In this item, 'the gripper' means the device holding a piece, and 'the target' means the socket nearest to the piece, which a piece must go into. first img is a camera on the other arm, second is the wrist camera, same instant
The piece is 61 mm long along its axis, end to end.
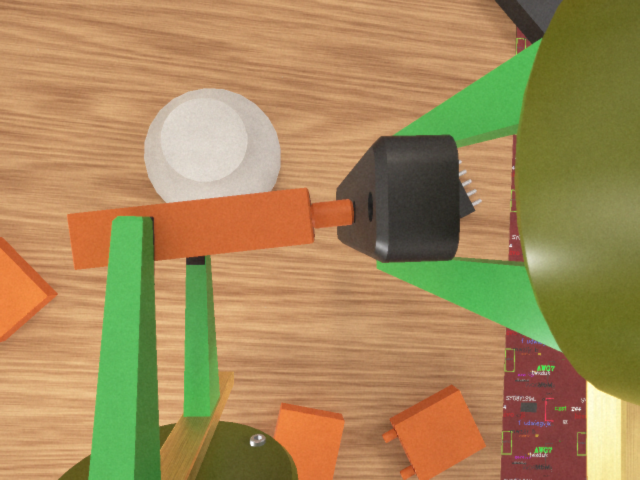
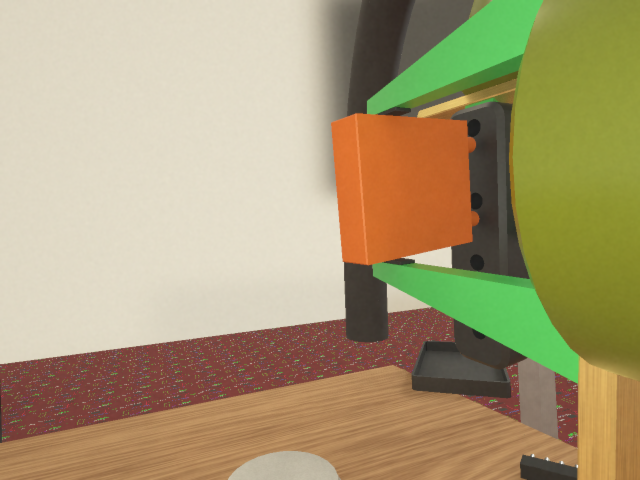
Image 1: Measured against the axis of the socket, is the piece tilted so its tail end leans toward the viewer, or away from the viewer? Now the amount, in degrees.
Away, 1.4°

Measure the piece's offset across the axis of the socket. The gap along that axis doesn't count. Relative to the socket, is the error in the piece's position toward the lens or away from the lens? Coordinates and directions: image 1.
Away from the lens

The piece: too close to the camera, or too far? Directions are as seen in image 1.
Too far

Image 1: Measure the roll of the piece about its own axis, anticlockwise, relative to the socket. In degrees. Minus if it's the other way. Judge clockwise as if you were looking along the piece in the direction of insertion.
0.0

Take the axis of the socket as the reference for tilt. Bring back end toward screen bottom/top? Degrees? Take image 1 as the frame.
Toward screen top, 4.8°

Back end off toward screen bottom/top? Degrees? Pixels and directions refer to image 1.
Toward screen bottom, 4.8°

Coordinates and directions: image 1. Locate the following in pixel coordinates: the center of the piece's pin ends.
(347, 213)

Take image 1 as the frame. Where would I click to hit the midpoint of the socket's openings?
(361, 209)

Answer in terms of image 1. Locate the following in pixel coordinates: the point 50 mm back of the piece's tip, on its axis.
(162, 234)

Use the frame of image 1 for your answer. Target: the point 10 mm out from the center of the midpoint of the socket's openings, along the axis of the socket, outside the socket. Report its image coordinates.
(321, 210)

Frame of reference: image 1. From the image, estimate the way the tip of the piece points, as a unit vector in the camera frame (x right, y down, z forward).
[0.99, -0.11, 0.00]

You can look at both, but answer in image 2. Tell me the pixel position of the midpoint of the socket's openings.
(474, 164)

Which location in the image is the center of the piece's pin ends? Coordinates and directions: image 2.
(471, 182)

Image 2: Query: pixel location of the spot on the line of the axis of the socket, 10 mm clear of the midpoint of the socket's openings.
(456, 165)

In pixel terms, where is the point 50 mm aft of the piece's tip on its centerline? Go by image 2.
(376, 190)

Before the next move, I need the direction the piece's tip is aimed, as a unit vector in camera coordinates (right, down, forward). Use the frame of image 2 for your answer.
[0.82, -0.13, 0.56]

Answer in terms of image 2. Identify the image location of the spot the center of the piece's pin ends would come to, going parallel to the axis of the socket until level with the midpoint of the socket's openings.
(476, 182)

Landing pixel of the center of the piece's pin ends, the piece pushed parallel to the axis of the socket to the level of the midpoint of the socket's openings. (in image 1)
(357, 213)

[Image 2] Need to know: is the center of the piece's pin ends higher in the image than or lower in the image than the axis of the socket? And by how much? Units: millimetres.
Lower, 6.6 mm
